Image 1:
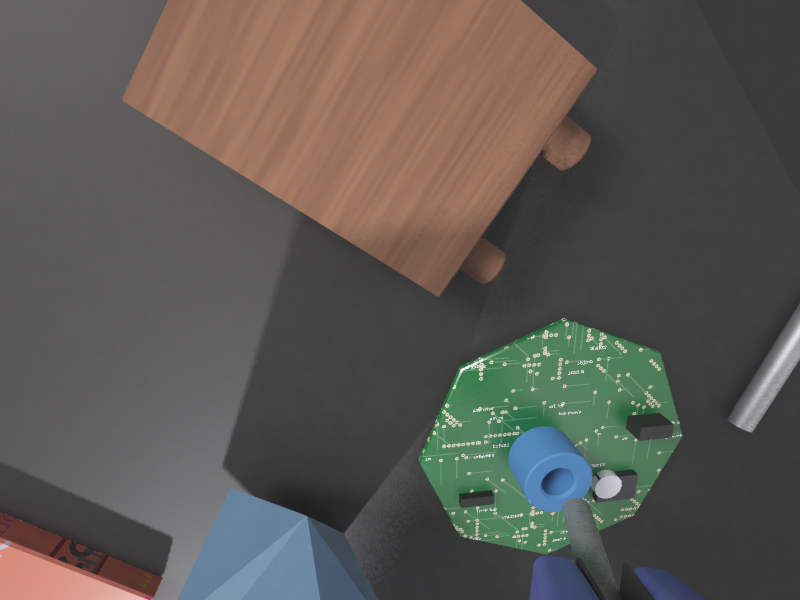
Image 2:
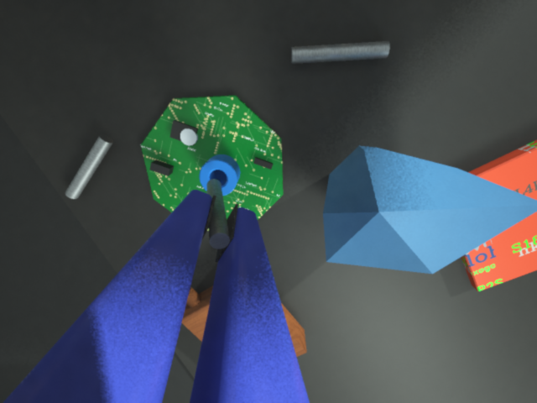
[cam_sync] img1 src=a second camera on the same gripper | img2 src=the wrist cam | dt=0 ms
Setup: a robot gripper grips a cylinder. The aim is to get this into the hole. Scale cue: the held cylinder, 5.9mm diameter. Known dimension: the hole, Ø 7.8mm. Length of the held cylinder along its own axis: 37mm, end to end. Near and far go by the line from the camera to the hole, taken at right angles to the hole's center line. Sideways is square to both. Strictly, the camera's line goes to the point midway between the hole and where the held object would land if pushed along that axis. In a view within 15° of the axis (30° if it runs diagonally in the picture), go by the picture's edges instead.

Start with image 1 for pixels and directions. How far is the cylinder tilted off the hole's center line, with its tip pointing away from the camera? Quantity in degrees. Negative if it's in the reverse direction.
10
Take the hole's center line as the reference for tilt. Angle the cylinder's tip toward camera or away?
toward
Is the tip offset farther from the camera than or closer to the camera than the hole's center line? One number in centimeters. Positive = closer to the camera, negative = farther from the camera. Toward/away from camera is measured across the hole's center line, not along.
0.0
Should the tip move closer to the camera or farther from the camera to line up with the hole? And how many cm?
0.0 cm
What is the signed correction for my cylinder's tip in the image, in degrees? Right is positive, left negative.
-13°
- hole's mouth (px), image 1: (559, 484)
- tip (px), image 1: (576, 509)
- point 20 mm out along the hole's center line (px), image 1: (608, 559)
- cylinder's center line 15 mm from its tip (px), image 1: (593, 570)
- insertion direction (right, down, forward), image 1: [-0.11, -0.30, 0.95]
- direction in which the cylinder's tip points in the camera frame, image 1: [0.18, -0.27, 0.95]
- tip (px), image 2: (213, 185)
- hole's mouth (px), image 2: (218, 178)
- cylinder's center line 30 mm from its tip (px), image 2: (218, 227)
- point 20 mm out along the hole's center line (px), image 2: (206, 195)
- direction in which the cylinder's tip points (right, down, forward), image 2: [-0.22, -0.49, 0.84]
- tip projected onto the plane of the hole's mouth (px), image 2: (218, 179)
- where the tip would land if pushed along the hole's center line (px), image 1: (558, 482)
